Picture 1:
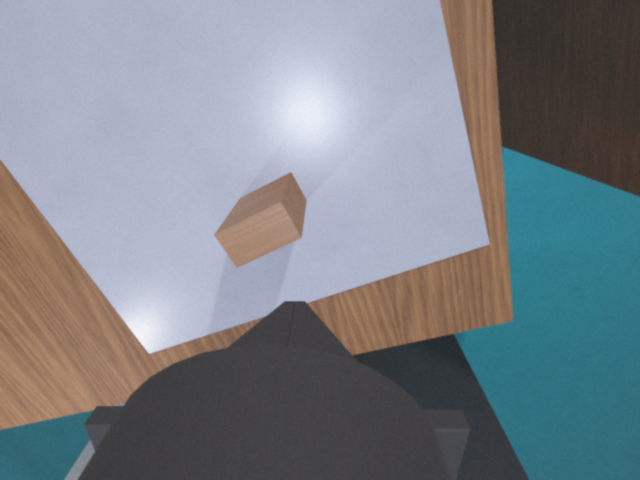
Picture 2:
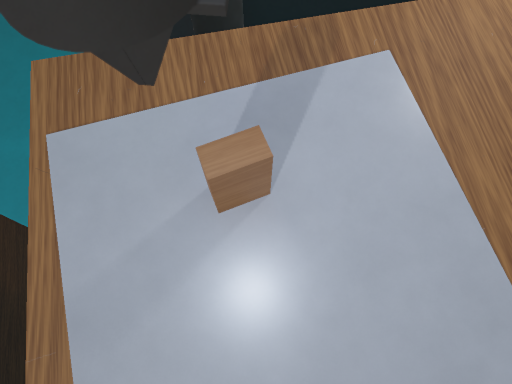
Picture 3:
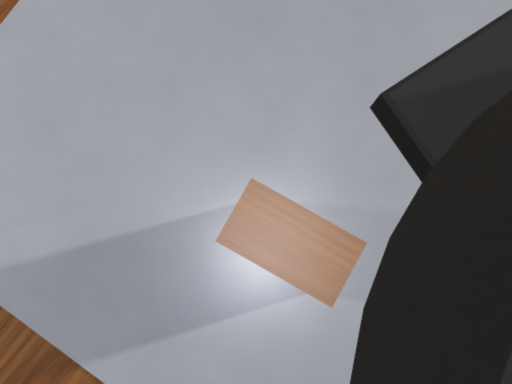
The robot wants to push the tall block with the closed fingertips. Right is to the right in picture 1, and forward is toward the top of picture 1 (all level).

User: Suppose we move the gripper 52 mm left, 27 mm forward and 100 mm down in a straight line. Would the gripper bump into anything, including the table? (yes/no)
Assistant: no
